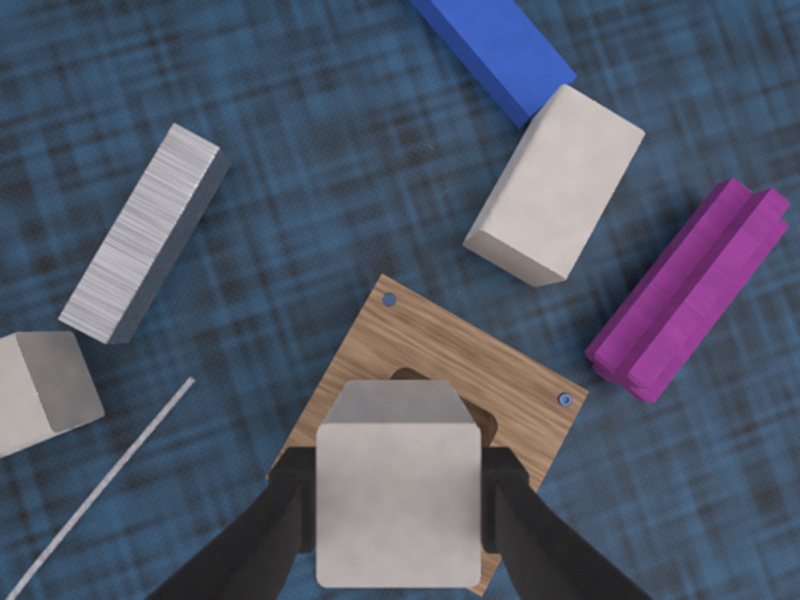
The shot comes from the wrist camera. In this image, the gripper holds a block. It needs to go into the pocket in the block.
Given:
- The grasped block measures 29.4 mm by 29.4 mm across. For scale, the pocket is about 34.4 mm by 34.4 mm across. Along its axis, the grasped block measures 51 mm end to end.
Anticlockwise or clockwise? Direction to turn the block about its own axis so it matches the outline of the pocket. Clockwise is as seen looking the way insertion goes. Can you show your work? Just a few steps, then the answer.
Across its tip, its midline runs from (345, 433) to (451, 433)
Matched to the pocket, that would run from (352, 406) to (445, 459)
So it's rolled about 30° anticlockwise
Final answer: clockwise

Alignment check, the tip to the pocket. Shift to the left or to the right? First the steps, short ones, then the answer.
Tip at (398, 433), pocket at (422, 444)
Gap along the axis ≈ 4.2 mm
Pushed straight in, it lands at (397, 430)
Its miss has a component of 25.1 px to the left
Scale that way ≈ 3.51 px/mm
Offset = 25.1 / 3.51 = 7.2 mm
Final answer: right

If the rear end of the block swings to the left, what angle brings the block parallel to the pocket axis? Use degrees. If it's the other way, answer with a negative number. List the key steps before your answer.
Tip at (398, 433)
50 mm back along its center line: (398, 503)
If it were straight, that would be at (419, 488)
The difference has a component of 20.3 px to the left
At about 5.51 px/mm, that's 20.3 / 5.51 = 3.7 mm
Its rear end leans asin(3.7 / 50) = 4° that way, so its tip points to the right
Final answer: -4

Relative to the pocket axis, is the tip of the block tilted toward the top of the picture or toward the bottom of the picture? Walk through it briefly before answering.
Tip at (398, 433)
50 mm back along its center line: (398, 503)
If it were straight, that would be at (419, 488)
The difference has a component of 14.7 px toward the bottom of the picture
At about 5.63 px/mm, that's 14.7 / 5.63 = 2.6 mm
Its rear end leans asin(2.6 / 50) = 3° that way, so its tip points toward the top of the picture
Final answer: up

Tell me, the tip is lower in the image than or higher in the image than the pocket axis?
higher

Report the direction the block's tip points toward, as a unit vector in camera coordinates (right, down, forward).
[0.00, 0.00, 1.00]

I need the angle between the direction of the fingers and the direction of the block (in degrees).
0°
